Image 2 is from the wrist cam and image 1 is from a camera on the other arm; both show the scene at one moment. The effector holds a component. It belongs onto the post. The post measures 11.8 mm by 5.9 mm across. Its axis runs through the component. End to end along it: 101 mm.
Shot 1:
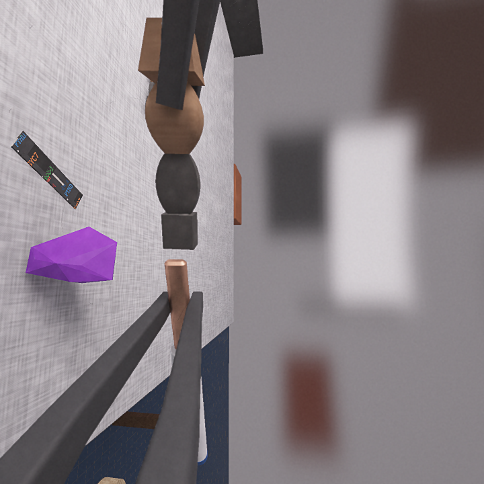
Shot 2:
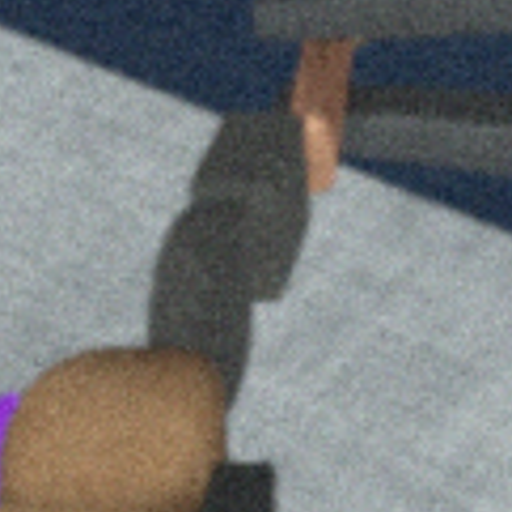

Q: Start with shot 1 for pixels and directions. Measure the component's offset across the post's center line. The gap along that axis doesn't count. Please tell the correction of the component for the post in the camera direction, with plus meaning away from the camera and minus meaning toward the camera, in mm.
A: -4.0 mm
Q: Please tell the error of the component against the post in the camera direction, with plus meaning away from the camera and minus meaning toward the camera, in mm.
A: +4.0 mm
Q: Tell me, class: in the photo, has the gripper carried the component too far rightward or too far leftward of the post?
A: It has carried it too far rightward.
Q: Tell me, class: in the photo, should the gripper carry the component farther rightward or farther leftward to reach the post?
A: It should carry it farther leftward.
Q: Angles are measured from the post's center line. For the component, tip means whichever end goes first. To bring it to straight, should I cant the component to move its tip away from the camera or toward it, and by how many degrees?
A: Tip away from the camera, 6°
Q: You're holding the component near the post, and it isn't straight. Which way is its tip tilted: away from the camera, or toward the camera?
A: toward
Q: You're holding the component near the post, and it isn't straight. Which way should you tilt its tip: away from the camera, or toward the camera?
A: away
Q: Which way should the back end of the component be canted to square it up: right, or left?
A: It should be canted left.
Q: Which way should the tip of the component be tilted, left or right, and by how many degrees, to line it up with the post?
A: Right, 3 degrees
